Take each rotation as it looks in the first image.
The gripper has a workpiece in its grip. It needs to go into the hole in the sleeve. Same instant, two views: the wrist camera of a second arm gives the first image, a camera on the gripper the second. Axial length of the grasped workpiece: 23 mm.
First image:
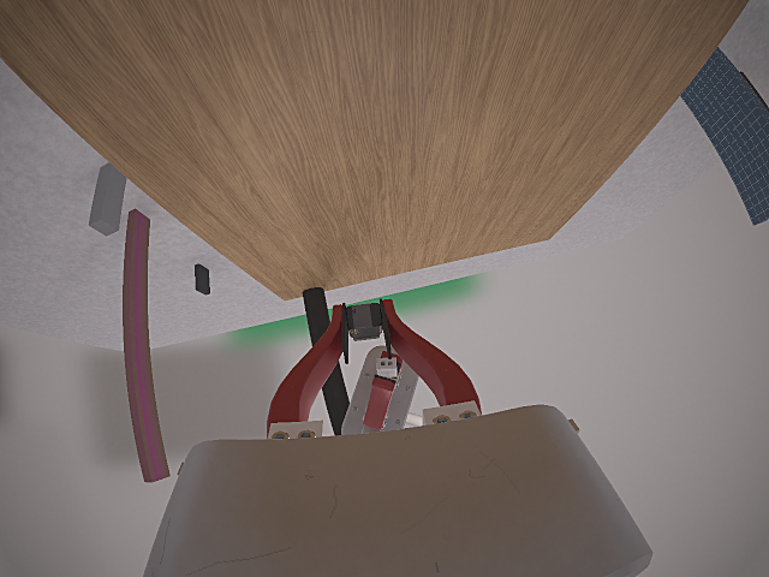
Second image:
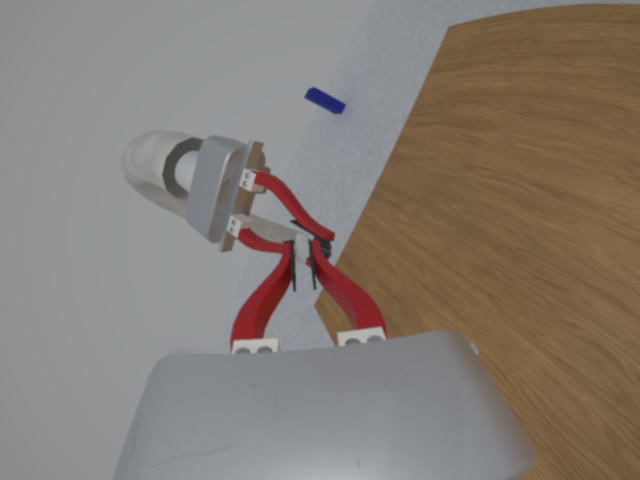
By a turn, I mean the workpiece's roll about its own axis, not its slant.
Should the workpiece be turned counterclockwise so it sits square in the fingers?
no
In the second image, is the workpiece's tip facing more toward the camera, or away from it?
away
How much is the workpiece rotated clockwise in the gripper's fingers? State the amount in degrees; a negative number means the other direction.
-19
